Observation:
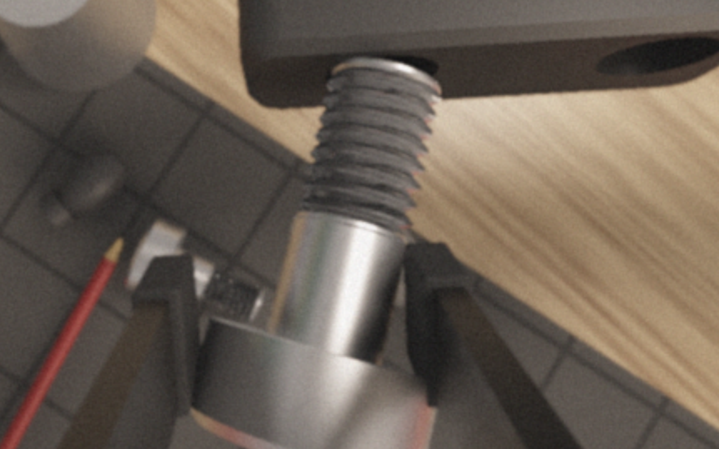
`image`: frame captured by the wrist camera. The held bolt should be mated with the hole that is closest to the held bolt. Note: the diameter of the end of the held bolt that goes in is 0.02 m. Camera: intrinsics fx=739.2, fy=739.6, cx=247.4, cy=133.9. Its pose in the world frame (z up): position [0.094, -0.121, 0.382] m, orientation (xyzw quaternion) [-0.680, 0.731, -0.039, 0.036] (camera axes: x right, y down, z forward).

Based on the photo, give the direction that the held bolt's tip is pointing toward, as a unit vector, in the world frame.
[0.94, -0.33, -0.12]

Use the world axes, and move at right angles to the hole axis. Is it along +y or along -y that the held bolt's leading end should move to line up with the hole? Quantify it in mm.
-y, 0.4 mm

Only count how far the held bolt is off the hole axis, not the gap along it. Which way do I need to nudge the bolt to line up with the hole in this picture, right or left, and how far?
Left, 0.8 mm

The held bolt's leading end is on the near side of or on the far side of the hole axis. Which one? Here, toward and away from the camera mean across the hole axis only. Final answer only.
near side

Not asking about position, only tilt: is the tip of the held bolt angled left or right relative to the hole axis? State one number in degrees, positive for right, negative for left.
+17

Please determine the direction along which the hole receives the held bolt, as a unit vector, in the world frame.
[0.99, -0.03, -0.13]

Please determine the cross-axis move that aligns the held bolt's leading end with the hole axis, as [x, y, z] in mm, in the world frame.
[-0.9, -0.4, -6.5]

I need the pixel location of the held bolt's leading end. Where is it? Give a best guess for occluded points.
(386, 79)

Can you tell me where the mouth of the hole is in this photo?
(381, 74)

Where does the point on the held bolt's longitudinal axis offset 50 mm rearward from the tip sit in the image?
(318, 365)

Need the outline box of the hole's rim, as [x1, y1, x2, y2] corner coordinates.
[325, 54, 438, 90]

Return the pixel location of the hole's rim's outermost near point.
(379, 55)

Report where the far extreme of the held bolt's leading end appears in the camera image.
(386, 95)

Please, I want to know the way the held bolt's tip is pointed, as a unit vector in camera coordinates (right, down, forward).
[0.26, -0.94, 0.23]

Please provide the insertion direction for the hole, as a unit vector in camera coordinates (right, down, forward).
[-0.04, -0.97, 0.24]

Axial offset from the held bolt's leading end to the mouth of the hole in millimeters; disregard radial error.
3.1 mm

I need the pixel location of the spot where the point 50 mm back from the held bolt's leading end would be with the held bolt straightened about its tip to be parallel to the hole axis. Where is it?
(413, 377)

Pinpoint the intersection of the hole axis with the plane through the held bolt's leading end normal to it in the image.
(382, 89)

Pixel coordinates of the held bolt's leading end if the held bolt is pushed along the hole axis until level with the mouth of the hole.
(384, 62)
